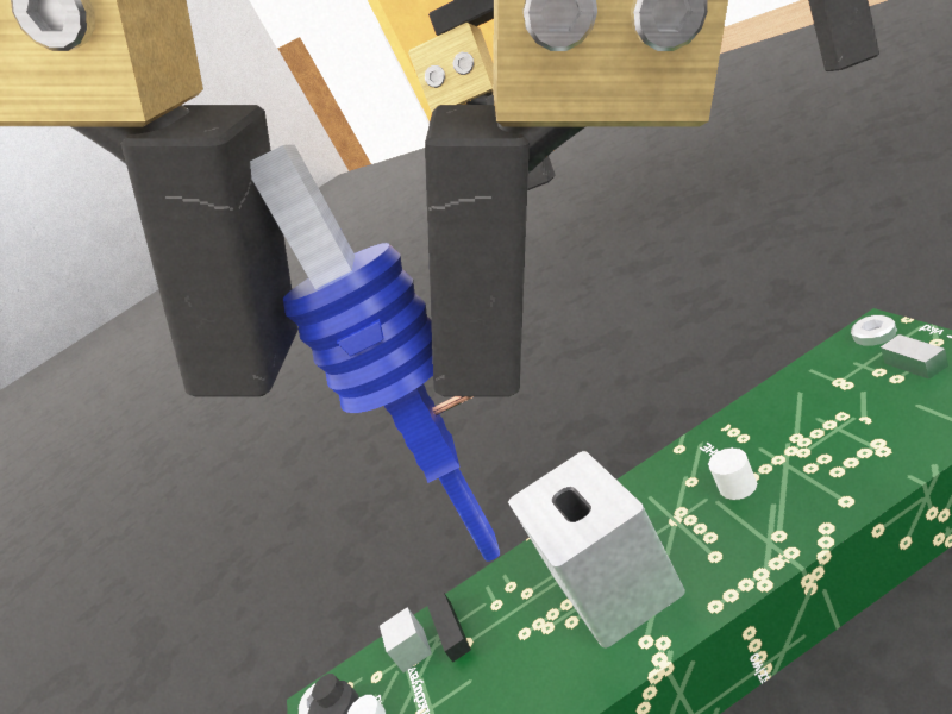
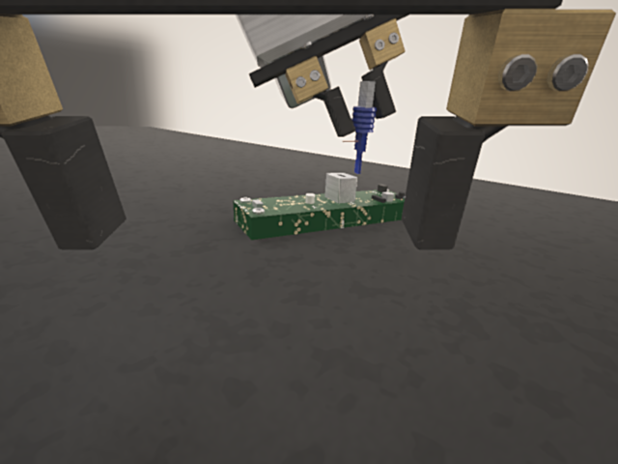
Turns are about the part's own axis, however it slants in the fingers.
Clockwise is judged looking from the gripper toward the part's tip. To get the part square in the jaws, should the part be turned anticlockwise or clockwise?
Clockwise
